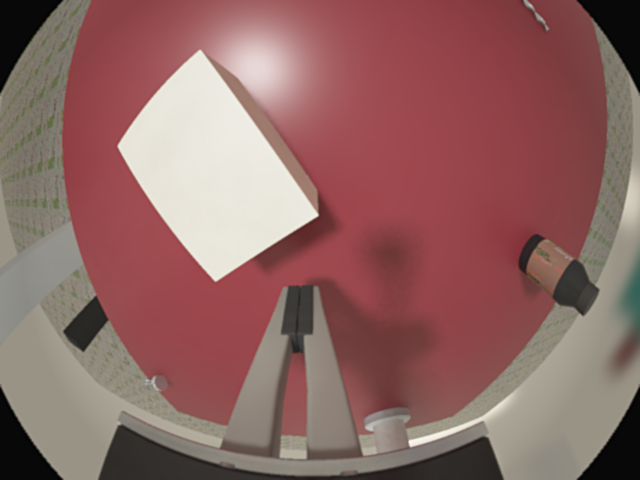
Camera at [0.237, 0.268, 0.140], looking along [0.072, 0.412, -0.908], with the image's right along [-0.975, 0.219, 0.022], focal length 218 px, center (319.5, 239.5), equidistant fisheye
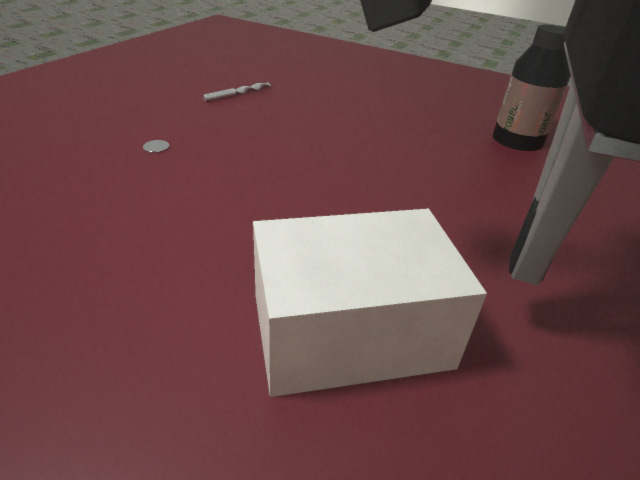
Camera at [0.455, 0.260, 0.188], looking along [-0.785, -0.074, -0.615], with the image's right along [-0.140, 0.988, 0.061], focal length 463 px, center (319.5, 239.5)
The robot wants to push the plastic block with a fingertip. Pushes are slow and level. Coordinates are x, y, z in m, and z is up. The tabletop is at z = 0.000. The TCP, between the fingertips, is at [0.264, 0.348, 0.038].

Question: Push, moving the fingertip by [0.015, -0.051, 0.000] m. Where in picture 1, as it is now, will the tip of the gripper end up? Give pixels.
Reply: [247, 222]

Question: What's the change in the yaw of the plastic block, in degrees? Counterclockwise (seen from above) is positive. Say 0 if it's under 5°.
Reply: 0

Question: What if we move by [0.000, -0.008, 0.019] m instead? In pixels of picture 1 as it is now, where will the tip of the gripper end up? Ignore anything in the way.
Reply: [295, 307]
